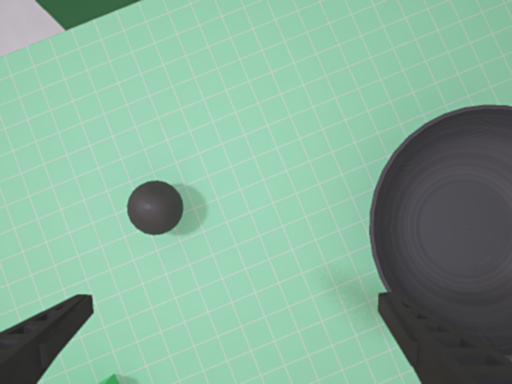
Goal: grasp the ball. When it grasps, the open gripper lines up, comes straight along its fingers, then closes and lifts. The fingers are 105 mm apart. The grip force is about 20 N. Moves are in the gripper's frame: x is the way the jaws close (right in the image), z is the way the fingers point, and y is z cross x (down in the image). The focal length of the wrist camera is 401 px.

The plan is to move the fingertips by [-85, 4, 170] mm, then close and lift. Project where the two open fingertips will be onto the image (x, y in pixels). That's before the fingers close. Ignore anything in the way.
[75, 210] and [207, 209]

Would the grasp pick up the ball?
Yes.

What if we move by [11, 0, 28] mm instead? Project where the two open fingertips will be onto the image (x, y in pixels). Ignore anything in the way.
[144, 274] and [384, 272]

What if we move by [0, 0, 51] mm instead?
[136, 256] and [347, 254]
